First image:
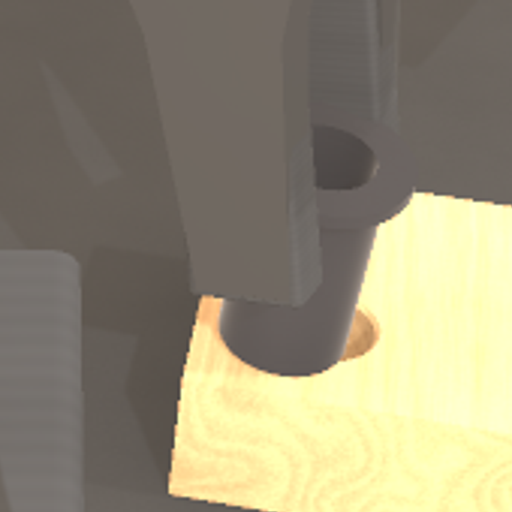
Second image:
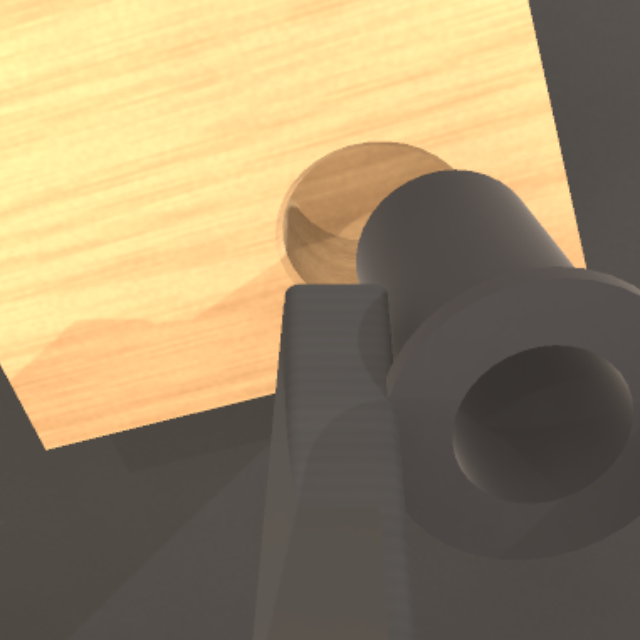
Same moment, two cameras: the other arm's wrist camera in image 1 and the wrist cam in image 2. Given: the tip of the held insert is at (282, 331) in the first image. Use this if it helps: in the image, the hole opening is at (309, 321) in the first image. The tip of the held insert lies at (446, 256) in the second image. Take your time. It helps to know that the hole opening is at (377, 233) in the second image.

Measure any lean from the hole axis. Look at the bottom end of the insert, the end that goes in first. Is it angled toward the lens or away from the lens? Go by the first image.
away
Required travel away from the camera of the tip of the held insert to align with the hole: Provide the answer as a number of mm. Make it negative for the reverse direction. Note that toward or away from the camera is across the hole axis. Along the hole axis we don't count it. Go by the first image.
6.0
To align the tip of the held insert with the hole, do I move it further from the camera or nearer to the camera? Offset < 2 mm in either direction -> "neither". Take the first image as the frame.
Further
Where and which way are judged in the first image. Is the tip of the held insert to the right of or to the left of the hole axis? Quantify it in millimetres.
Left, 3.6 mm
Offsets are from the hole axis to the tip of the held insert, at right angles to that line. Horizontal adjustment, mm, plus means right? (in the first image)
3.6 mm
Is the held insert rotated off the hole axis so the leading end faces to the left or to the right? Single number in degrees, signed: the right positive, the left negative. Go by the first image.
-4
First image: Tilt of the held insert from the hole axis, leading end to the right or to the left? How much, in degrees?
Left, 4°
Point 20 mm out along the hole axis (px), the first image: (329, 200)
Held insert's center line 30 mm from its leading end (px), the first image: (323, 163)
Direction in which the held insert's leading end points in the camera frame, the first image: [-0.11, 0.78, 0.62]
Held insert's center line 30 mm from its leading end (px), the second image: (538, 418)
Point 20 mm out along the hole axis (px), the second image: (391, 349)
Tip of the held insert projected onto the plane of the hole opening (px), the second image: (445, 248)
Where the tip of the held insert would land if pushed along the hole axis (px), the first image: (280, 340)
